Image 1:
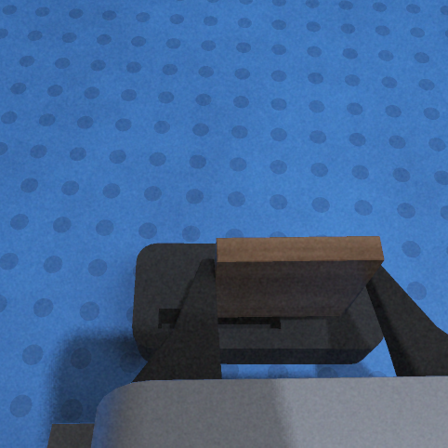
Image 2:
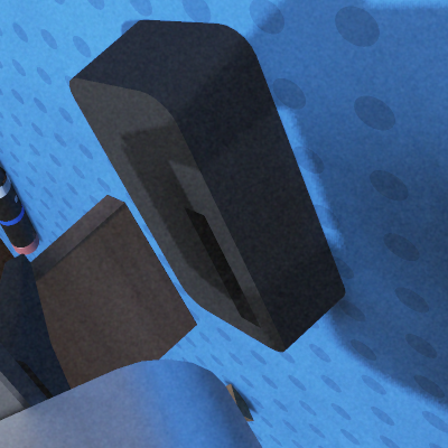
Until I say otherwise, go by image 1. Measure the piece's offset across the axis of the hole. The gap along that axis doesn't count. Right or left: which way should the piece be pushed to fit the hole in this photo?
It should be pushed to the left.
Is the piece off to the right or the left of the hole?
It's off to the right.
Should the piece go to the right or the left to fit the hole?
It should go to the left.
